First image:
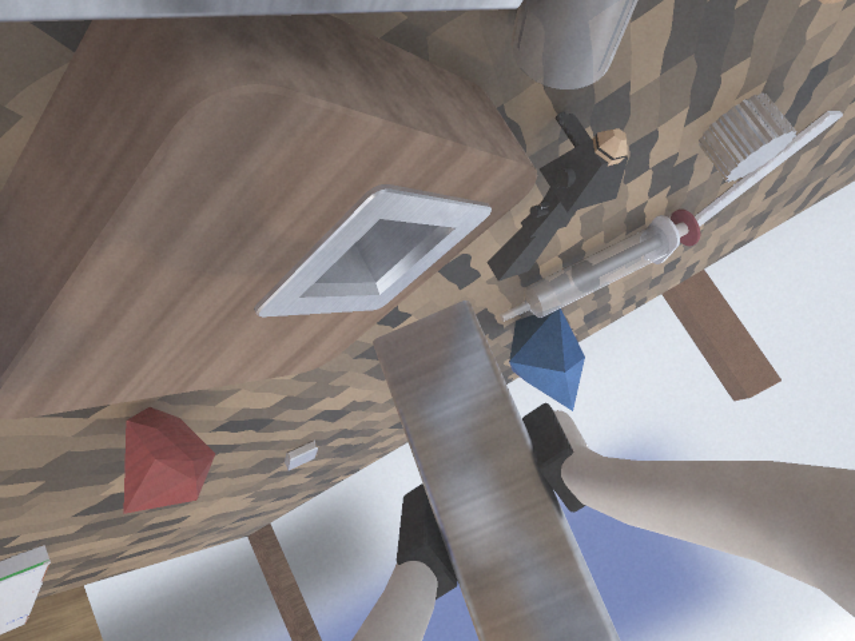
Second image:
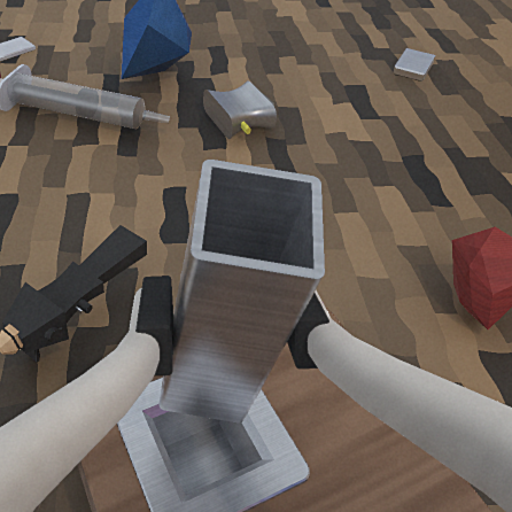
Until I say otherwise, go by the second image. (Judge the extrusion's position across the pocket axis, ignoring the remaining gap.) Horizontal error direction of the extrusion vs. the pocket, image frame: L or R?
L

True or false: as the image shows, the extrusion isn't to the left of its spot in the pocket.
False

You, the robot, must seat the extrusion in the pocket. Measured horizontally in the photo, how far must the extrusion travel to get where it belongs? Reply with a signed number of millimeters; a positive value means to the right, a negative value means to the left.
+1 mm

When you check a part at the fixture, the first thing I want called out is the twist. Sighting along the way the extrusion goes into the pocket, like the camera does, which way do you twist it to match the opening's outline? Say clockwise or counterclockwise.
counterclockwise

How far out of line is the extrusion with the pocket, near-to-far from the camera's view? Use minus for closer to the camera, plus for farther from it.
+6 mm

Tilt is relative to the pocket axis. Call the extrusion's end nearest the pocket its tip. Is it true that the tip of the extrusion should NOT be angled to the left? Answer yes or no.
yes

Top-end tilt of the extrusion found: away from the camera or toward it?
The top end is tilted 10° toward the camera.

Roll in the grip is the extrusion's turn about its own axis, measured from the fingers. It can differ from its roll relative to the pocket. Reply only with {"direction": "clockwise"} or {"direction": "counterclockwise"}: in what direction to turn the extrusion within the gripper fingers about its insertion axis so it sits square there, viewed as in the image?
{"direction": "counterclockwise"}

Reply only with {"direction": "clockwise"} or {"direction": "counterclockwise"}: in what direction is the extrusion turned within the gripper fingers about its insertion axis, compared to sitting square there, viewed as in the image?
{"direction": "clockwise"}

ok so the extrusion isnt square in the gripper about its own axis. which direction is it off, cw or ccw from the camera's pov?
cw
